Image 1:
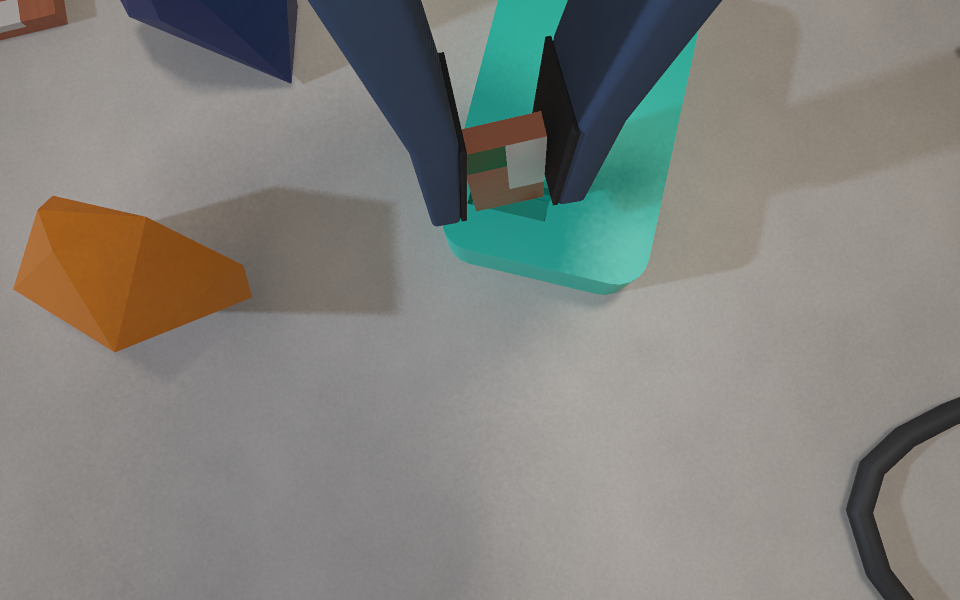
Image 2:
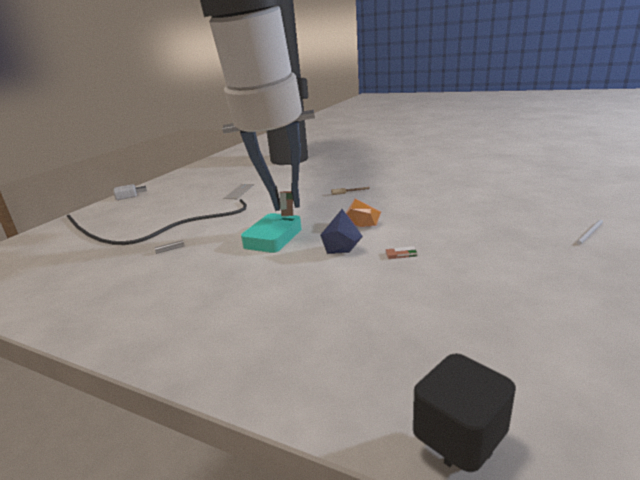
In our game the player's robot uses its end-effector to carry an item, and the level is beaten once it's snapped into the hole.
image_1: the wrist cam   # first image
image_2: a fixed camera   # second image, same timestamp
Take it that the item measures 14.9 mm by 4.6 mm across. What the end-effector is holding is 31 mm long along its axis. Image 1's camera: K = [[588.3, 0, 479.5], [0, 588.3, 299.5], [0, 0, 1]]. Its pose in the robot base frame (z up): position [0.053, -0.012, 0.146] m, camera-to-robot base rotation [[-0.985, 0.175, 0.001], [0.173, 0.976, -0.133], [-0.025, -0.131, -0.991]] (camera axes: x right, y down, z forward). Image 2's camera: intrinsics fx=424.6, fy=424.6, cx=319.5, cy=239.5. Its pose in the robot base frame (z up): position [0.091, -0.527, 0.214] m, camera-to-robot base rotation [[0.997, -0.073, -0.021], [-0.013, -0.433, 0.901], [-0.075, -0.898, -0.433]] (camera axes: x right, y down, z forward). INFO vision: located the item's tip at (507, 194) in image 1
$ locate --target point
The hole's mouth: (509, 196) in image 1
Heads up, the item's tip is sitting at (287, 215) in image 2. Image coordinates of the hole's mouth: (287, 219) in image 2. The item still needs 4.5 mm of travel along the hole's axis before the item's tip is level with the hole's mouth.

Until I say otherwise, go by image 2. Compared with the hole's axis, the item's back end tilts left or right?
Right
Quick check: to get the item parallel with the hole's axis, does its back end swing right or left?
Left
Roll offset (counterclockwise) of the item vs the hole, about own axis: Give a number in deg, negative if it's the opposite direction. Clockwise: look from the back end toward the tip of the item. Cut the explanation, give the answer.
26
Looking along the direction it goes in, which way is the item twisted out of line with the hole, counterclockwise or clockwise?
It's twisted 26° counterclockwise out of line.
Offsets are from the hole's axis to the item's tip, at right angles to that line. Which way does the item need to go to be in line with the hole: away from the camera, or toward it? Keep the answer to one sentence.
It needs to go toward the camera.
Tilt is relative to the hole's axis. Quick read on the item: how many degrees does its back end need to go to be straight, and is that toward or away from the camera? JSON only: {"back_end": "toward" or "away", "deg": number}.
{"back_end": "away", "deg": 2}
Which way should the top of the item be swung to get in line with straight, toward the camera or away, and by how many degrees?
Away from the camera, 2°
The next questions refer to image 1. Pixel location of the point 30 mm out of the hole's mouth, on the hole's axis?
(514, 144)
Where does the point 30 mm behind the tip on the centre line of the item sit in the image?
(500, 134)
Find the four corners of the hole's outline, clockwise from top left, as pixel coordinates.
(475, 171), (552, 189), (544, 221), (467, 203)
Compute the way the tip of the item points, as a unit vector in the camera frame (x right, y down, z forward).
[0.08, 0.16, 0.98]
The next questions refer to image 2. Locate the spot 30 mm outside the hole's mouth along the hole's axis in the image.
(284, 195)
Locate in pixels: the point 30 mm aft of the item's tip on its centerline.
(286, 192)
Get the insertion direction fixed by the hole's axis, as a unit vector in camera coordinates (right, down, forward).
[0.08, 0.90, 0.43]
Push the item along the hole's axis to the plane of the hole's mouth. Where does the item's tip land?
(287, 218)
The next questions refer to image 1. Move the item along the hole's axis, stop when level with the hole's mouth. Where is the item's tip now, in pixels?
(506, 200)
